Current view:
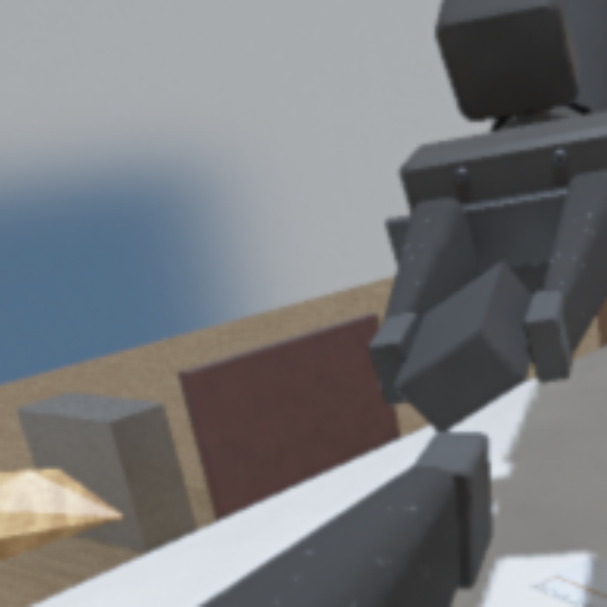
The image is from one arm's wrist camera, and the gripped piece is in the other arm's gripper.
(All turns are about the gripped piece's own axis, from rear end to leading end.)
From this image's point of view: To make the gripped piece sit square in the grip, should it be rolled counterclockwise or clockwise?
clockwise

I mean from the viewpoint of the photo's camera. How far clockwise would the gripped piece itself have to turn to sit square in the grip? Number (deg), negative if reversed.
25.4
